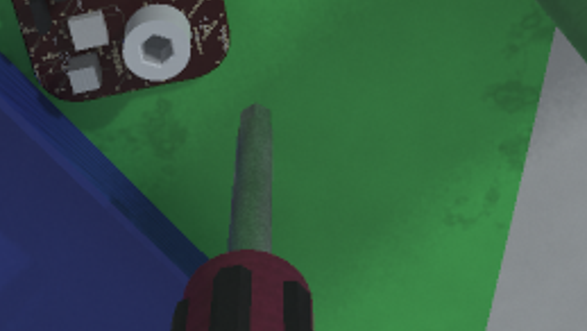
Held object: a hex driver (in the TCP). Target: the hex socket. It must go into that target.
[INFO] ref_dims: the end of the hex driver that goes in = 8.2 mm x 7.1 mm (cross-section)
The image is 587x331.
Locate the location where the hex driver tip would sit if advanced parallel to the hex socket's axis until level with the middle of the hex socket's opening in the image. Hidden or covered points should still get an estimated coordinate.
[250, 68]
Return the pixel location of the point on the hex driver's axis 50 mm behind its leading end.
[251, 209]
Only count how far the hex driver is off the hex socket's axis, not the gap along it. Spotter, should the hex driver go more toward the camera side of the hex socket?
Yes
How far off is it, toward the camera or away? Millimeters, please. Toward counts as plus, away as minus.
-6 mm
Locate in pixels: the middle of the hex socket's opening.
[156, 50]
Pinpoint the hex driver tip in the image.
[256, 117]
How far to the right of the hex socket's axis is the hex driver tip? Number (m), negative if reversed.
0.024
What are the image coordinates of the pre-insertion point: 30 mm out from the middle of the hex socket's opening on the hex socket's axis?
[153, 106]
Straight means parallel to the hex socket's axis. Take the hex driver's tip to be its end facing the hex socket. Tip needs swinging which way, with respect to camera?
Toward the camera.
